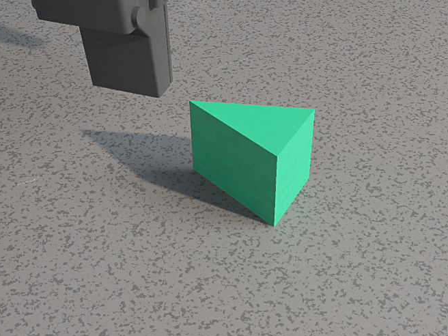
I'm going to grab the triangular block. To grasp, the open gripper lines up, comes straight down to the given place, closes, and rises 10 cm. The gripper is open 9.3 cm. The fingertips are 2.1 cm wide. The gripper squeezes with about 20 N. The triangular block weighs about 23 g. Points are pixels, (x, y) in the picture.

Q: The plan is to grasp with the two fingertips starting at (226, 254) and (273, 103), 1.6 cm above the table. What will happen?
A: It's held firmly, and lifts cleanly.
